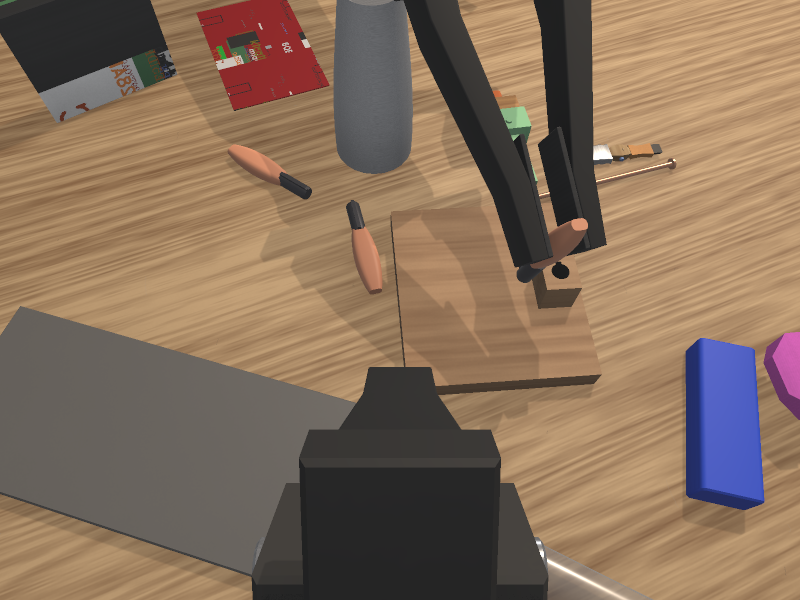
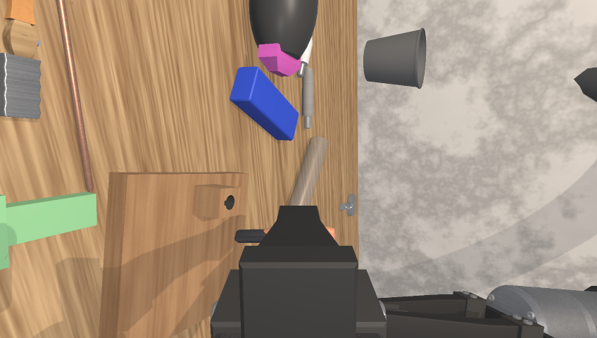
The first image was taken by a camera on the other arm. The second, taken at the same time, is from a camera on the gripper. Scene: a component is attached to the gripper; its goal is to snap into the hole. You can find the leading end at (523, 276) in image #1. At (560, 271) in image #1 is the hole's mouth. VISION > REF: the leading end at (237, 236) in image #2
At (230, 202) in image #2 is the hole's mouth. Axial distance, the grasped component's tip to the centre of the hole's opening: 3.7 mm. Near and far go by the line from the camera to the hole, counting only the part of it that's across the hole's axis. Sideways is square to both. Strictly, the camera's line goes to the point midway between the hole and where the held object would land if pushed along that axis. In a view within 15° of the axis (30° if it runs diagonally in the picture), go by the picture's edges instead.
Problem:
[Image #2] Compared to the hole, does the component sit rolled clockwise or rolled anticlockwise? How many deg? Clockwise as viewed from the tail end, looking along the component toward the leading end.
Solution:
10.5° anticlockwise
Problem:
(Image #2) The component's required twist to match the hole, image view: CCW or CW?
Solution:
CW
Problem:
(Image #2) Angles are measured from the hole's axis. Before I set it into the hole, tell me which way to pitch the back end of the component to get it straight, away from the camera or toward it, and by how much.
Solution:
Toward the camera by 9.5°
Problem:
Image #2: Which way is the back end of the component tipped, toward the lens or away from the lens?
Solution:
Away from the lens
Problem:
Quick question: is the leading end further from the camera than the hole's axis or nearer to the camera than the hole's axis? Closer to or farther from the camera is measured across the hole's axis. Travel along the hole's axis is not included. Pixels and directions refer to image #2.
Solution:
further
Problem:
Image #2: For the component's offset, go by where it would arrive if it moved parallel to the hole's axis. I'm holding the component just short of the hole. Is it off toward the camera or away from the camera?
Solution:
It's off away from the camera.
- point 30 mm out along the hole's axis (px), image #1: (581, 228)
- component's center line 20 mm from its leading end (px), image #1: (543, 257)
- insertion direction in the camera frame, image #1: [-0.02, 0.48, 0.87]
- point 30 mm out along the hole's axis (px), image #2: (283, 210)
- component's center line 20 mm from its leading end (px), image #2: (275, 235)
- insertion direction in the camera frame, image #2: [-0.90, -0.09, 0.43]
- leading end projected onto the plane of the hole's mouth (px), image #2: (231, 235)
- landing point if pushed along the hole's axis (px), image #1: (521, 280)
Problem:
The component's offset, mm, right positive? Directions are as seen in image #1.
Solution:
-12.8 mm
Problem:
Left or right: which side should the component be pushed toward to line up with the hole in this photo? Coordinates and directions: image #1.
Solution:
right
